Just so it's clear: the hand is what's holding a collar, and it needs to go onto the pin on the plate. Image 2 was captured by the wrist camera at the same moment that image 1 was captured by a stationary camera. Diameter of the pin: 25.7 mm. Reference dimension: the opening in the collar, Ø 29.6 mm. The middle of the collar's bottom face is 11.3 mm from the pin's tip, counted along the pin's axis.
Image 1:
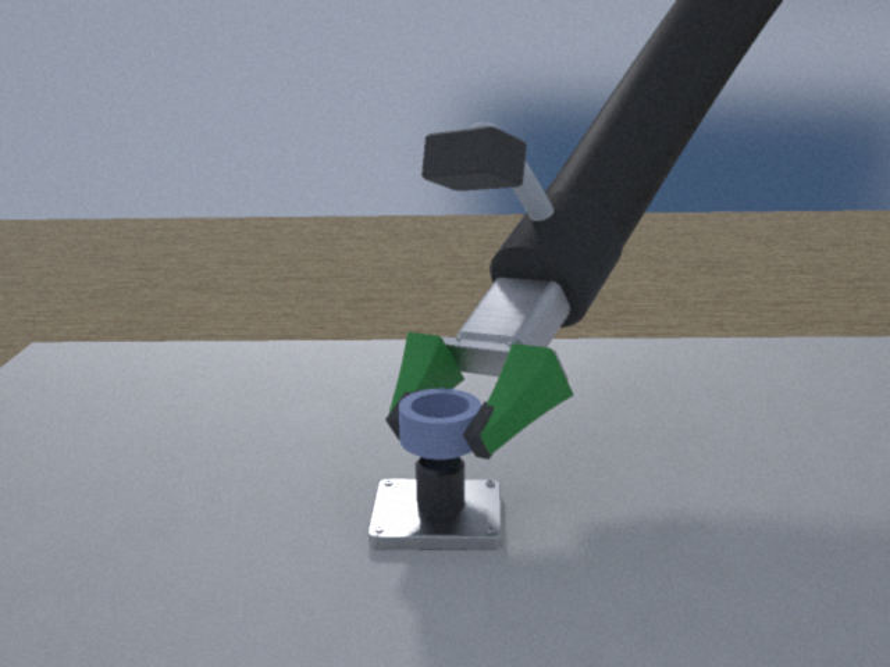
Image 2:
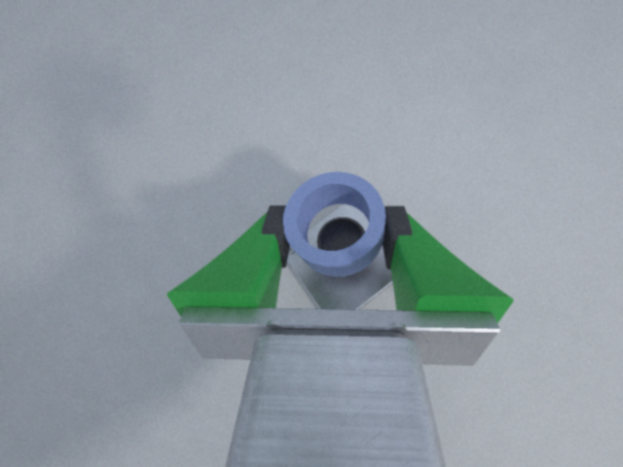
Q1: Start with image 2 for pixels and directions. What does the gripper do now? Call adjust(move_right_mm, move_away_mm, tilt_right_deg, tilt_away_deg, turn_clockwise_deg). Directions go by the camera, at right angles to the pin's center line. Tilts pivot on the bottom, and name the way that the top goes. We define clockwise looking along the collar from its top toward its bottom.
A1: adjust(0.3, 1.0, 0, 0, 0)
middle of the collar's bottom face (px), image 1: [440, 440]
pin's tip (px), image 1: [439, 460]
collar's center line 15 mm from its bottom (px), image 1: [440, 413]
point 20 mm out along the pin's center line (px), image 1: [439, 425]
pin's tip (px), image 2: [341, 238]
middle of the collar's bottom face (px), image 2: [338, 232]
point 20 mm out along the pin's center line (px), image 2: [336, 223]
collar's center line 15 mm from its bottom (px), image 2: [334, 220]
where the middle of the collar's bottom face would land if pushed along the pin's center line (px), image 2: [341, 240]
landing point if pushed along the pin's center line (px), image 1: [441, 459]

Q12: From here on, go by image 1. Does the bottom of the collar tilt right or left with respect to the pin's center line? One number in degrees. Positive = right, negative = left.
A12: 0
